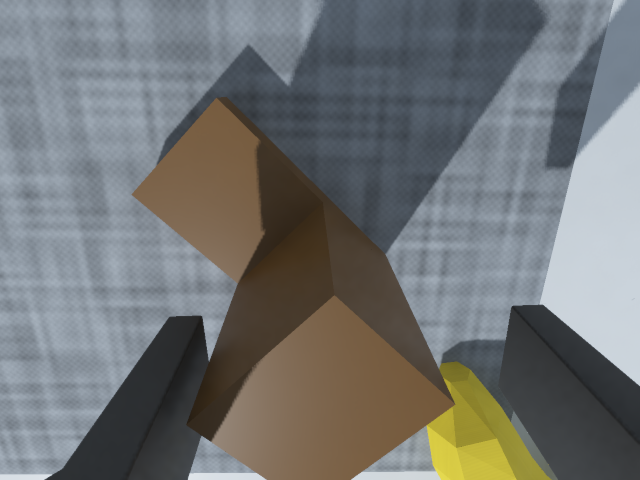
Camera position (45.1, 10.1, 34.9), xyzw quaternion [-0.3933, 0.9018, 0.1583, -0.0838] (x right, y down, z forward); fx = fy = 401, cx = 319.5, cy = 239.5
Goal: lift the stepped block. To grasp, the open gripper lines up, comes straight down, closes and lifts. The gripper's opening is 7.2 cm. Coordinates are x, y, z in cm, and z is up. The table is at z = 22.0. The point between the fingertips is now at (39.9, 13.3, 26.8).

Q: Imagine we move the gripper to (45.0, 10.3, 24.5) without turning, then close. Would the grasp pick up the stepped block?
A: No
